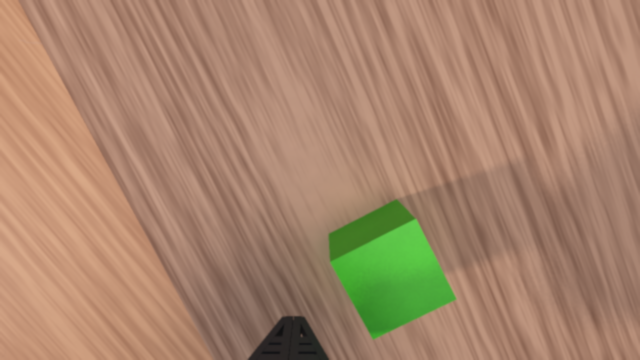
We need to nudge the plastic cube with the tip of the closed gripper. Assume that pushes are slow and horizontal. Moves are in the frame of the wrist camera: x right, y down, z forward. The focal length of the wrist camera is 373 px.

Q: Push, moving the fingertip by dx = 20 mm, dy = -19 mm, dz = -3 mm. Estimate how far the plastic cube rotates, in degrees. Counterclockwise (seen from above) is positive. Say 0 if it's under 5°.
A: -16

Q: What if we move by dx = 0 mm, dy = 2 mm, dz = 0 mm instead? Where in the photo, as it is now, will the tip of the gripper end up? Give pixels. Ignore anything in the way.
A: [293, 326]
